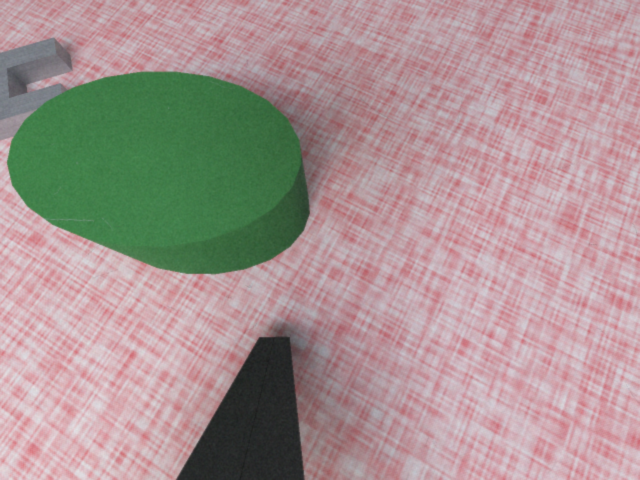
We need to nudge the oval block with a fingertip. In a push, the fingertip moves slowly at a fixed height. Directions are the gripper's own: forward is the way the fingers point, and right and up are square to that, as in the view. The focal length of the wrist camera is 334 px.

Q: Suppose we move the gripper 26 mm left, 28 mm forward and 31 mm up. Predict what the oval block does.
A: It slides along with almost no turn.

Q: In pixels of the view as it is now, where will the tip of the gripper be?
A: [218, 241]

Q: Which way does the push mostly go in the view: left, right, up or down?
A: up

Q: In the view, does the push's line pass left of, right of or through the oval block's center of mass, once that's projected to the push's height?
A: Through it
